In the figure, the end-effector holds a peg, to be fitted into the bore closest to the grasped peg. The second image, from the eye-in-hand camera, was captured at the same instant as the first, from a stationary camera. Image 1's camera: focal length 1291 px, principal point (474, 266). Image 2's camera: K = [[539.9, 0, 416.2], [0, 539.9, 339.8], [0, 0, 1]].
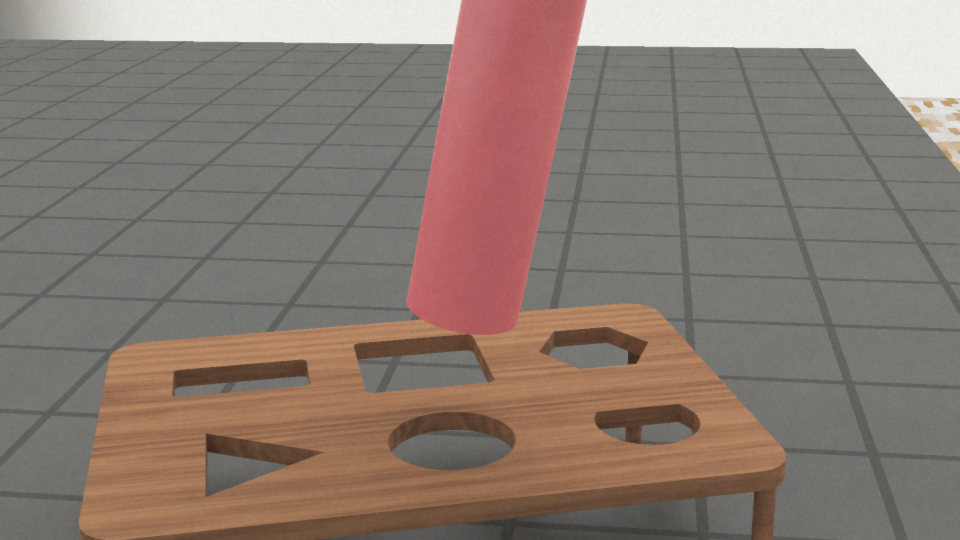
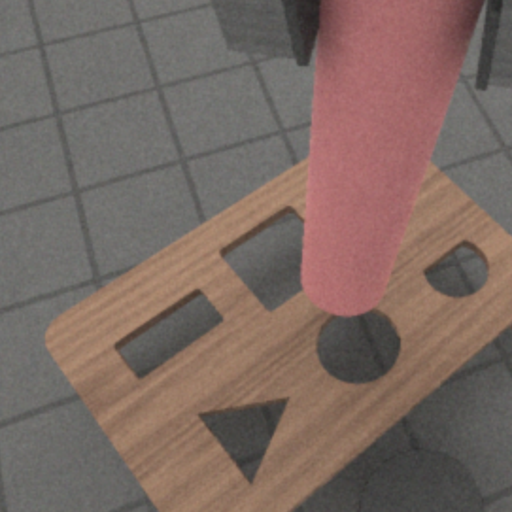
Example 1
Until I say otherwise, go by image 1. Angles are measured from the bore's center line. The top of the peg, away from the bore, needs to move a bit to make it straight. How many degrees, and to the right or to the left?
11.1° to the left
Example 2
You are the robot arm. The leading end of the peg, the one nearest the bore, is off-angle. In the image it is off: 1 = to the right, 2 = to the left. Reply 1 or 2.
2
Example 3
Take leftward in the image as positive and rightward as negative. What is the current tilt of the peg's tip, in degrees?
11.1°
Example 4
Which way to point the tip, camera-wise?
Toward the camera.
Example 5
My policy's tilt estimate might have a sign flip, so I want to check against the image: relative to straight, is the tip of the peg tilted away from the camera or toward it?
The tip is tilted away from the camera.
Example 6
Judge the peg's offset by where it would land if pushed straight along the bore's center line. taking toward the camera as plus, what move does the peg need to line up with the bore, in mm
+11.0 mm
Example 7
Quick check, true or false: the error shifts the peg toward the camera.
False
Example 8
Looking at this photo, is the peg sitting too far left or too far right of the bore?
It's sitting too far right.
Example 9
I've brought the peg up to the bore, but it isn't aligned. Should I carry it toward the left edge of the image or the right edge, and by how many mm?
The left edge, 3.0 mm
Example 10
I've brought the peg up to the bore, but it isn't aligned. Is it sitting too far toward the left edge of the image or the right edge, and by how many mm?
The right edge, 3.0 mm
